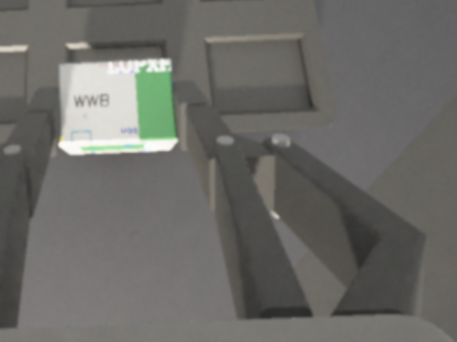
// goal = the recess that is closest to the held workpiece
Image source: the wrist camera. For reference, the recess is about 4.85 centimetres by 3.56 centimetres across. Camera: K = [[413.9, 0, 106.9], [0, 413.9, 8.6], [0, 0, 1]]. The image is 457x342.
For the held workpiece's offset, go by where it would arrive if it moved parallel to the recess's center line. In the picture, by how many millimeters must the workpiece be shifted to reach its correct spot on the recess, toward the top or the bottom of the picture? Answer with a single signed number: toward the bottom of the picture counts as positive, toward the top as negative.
-19.1 mm
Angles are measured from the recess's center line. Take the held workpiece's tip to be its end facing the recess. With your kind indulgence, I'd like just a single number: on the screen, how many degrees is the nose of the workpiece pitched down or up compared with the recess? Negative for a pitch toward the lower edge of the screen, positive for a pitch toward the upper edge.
-6°
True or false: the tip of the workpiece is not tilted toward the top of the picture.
True
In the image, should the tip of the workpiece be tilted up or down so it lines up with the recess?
up
